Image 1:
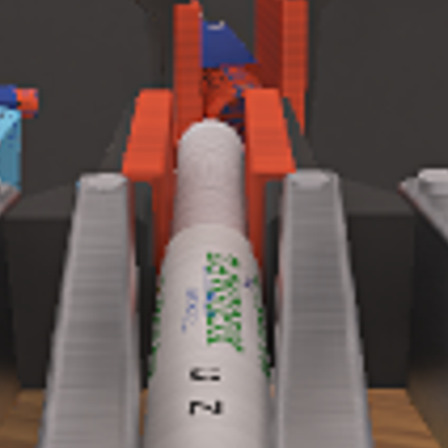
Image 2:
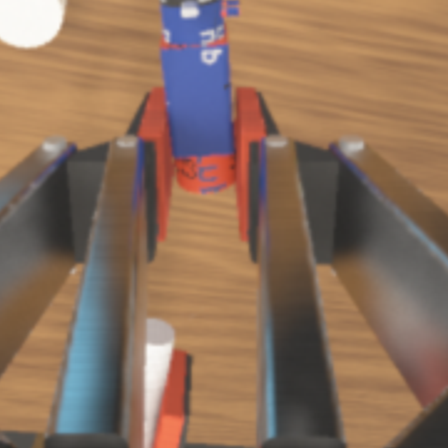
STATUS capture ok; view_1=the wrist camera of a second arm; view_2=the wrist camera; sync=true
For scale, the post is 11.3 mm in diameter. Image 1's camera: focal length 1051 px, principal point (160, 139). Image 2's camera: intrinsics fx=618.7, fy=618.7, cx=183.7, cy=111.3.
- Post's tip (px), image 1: (210, 151)
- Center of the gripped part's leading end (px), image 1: (242, 122)
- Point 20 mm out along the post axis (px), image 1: (210, 116)
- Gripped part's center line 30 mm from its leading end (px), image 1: (208, 72)
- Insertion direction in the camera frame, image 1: [-0.05, 0.33, -0.94]
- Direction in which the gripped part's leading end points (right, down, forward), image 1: [0.21, 0.42, -0.88]
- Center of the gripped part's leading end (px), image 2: (206, 177)
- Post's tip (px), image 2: (154, 332)
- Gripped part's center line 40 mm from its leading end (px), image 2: (194, 35)
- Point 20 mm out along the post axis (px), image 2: (165, 270)
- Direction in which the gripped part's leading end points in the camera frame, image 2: [0.09, 0.90, 0.42]
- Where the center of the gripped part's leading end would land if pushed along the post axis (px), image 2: (180, 314)
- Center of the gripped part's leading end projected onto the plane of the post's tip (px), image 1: (248, 200)
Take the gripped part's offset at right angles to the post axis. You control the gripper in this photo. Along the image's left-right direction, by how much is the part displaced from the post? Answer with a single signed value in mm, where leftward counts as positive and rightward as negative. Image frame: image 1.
-6.4 mm
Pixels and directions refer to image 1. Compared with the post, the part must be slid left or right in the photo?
Left
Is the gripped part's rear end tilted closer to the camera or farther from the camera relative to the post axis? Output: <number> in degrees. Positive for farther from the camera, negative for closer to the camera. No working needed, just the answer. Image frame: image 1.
-7
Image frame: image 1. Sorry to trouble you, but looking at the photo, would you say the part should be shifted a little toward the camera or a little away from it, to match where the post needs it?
toward
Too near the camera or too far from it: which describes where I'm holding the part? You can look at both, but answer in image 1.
Too far from it.
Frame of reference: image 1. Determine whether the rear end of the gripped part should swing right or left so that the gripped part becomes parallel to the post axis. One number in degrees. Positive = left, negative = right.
-14
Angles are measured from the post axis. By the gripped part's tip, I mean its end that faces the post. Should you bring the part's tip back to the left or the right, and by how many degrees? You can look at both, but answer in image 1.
The left, 14°
